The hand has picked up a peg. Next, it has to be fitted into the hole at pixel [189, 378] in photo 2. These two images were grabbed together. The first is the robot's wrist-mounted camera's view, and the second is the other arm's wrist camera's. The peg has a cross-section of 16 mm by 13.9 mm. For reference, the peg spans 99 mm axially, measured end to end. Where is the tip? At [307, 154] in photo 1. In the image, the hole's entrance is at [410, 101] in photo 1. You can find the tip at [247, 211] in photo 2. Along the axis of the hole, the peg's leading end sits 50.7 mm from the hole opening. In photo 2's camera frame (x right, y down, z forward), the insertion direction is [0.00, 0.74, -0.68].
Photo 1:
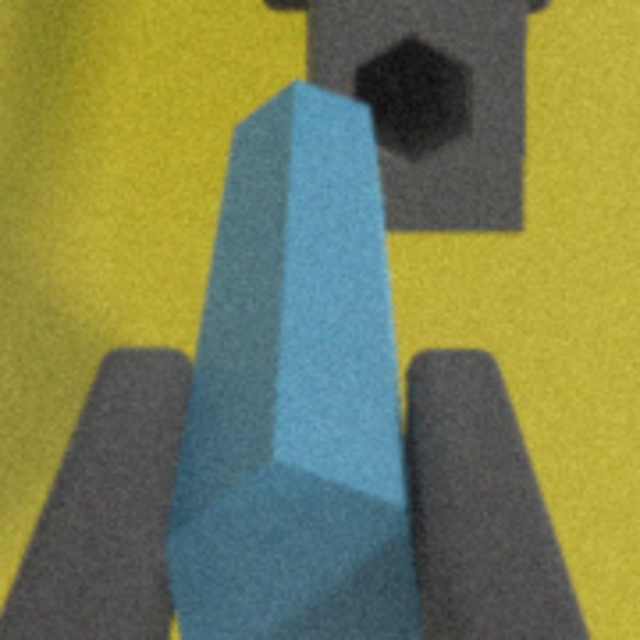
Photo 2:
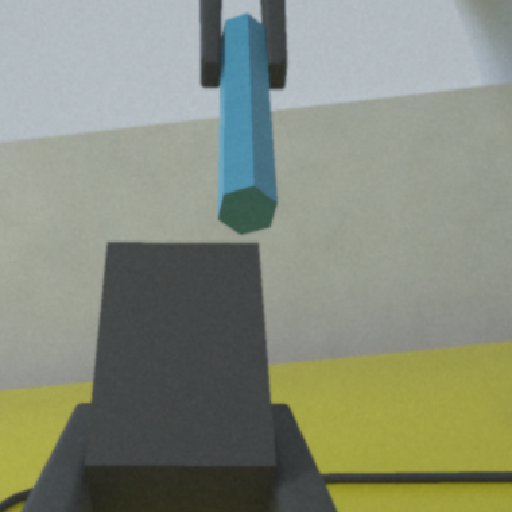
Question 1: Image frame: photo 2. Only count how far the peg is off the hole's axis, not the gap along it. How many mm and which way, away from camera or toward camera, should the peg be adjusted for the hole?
0.8 mm away from the camera.

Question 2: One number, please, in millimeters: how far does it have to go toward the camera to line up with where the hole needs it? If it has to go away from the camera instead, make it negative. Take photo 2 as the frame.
-0.8 mm

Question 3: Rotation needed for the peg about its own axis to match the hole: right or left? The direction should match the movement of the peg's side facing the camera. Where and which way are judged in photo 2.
Left

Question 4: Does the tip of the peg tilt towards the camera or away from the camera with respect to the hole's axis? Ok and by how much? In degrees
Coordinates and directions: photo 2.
Towards, 5°

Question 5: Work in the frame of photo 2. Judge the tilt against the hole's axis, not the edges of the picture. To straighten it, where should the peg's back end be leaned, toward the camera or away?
It should be leaned toward the camera.

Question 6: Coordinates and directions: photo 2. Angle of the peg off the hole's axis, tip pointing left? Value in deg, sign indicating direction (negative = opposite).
+2
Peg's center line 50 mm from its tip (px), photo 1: [302, 312]
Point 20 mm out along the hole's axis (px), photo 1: [423, 124]
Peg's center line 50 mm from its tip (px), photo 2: [244, 108]
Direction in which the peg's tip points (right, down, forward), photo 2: [-0.03, 0.67, -0.74]
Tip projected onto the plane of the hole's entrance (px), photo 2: [257, 374]
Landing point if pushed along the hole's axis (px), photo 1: [296, 89]

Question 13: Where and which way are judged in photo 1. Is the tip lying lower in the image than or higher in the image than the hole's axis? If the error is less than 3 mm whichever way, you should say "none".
none

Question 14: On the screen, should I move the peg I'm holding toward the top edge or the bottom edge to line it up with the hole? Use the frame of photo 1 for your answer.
bottom
